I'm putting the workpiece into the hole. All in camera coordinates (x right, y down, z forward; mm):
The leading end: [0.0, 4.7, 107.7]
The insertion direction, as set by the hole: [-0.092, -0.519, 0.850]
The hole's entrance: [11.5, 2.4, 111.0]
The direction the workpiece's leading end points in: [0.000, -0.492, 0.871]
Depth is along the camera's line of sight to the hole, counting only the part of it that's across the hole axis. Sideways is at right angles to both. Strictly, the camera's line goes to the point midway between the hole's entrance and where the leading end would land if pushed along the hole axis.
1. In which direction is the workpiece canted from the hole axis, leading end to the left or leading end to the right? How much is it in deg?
4.7 degrees right
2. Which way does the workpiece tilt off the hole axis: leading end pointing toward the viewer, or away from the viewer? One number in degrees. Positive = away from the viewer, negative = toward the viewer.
+3.1
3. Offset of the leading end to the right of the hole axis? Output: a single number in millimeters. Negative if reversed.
-11.5
